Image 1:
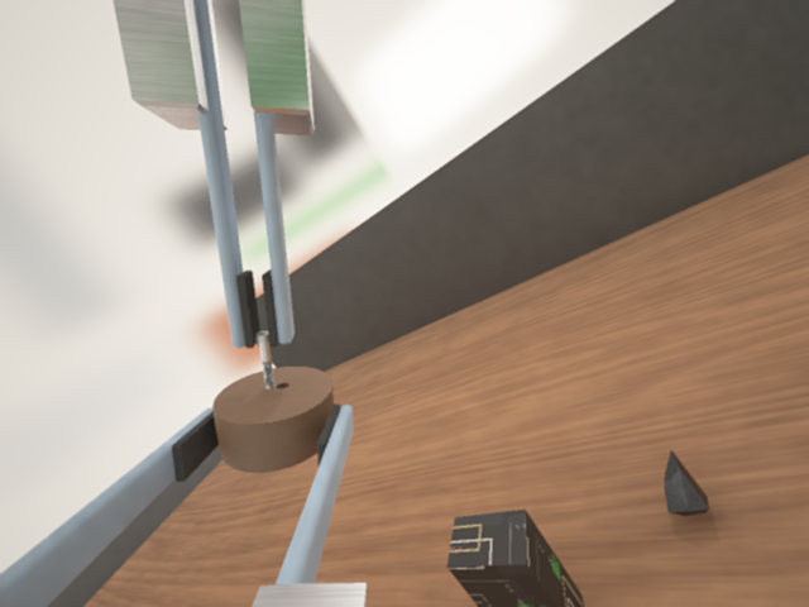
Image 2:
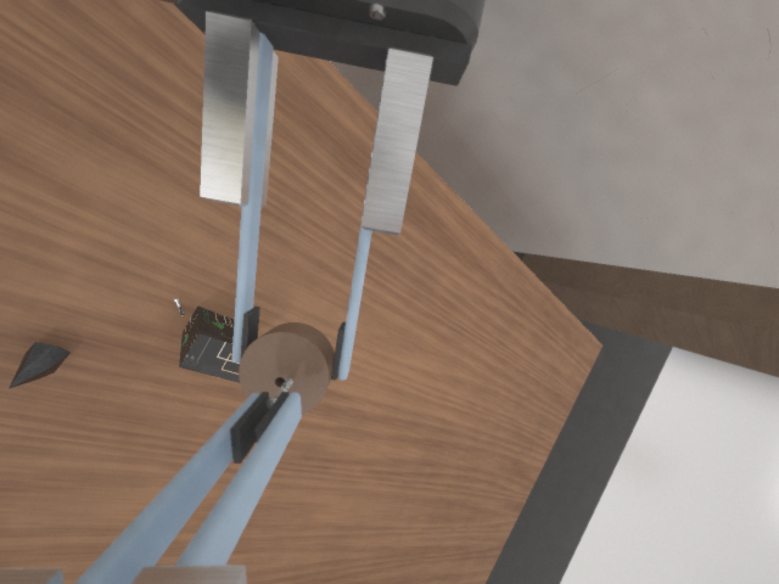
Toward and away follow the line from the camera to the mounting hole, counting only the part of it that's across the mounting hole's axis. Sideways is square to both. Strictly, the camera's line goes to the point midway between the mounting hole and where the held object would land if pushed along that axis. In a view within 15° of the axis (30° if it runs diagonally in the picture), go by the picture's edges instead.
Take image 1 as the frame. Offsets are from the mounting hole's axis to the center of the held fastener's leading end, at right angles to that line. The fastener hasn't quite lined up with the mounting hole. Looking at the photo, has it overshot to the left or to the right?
It has overshot to the left.
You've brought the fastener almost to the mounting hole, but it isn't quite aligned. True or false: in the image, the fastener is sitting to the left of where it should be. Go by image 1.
True
